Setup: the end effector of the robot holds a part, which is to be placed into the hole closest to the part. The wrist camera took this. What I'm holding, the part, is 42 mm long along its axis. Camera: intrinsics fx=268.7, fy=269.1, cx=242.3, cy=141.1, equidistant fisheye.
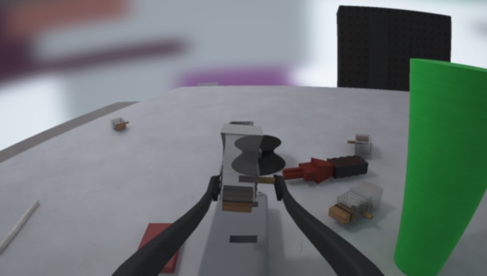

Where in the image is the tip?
(236, 209)
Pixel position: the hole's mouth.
(243, 239)
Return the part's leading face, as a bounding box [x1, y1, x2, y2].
[222, 205, 250, 212]
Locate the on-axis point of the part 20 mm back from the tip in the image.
(239, 173)
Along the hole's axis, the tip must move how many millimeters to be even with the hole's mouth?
21.6 mm
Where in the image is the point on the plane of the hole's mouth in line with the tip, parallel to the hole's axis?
(239, 240)
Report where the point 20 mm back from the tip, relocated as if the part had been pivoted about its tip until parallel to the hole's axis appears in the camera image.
(234, 174)
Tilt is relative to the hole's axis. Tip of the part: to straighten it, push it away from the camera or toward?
Away
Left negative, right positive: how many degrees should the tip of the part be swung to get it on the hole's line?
7°
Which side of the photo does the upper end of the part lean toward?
The right.
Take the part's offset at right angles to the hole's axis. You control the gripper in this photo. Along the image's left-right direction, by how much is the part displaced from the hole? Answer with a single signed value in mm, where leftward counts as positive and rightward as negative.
+2.4 mm
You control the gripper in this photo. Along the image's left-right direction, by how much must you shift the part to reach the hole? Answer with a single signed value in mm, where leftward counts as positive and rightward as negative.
-2.4 mm
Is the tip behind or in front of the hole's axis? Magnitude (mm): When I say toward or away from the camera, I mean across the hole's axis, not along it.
In front, 1.1 mm
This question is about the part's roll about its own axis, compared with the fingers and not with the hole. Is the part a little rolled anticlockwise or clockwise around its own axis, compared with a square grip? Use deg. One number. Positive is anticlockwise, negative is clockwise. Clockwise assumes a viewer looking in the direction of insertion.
0
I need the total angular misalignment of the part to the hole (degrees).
8°
